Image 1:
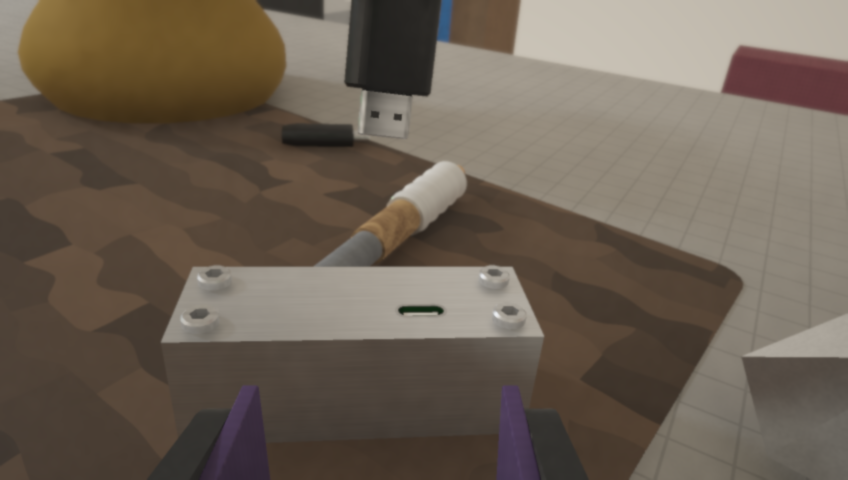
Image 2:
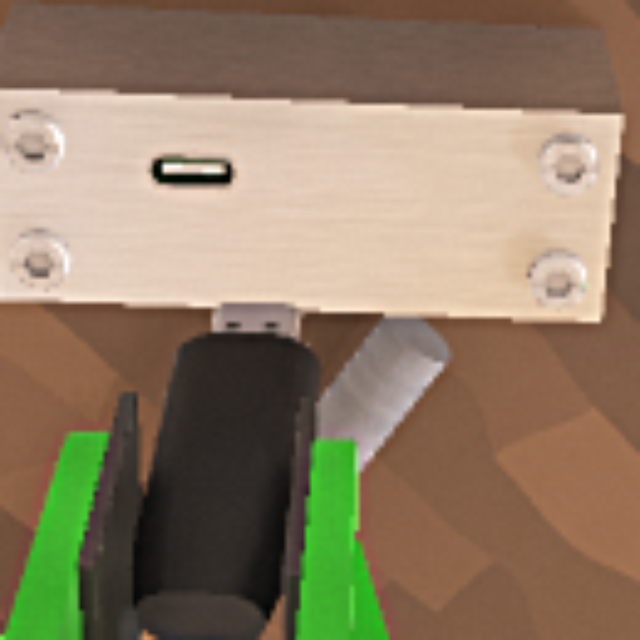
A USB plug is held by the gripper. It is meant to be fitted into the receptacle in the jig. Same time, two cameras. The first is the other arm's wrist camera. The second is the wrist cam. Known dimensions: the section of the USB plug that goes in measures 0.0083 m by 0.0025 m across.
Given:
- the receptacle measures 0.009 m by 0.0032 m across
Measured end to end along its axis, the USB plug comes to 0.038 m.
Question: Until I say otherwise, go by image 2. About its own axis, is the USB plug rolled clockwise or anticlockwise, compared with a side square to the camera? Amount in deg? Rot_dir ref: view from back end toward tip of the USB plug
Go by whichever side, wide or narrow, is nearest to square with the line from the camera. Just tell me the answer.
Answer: anticlockwise, 15°
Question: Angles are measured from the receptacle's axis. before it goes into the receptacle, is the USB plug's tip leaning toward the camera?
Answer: yes
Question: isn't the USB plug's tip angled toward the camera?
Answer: yes
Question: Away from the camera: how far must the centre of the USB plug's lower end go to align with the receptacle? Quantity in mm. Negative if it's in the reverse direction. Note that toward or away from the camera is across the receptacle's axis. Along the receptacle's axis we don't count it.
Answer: 3.4
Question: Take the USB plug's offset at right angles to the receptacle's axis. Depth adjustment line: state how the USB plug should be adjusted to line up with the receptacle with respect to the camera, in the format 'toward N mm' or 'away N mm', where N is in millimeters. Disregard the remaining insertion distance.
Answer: away 3.4 mm
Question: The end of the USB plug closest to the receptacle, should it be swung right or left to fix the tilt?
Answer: It should be swung left.
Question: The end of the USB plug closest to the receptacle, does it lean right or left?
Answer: It leans right.
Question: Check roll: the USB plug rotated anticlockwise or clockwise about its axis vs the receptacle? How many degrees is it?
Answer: anticlockwise, 6°
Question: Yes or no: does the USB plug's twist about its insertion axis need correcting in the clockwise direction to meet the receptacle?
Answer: Yes
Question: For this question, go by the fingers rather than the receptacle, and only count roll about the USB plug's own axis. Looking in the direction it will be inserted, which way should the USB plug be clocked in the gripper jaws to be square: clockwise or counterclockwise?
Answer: Clockwise
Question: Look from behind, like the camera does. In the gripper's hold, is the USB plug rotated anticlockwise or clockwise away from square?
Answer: It's rotated anticlockwise by 6 degrees.
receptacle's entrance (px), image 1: (421, 310)
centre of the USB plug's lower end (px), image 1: (382, 136)
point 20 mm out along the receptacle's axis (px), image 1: (428, 219)
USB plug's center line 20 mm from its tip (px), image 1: (396, 4)
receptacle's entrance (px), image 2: (192, 171)
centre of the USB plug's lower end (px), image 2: (258, 311)
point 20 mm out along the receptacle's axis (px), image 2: (178, 254)
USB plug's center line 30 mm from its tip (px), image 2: (213, 551)
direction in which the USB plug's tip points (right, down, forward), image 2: [0.08, -0.77, 0.63]
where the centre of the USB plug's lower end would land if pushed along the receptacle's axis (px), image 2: (274, 155)
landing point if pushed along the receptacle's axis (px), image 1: (376, 318)
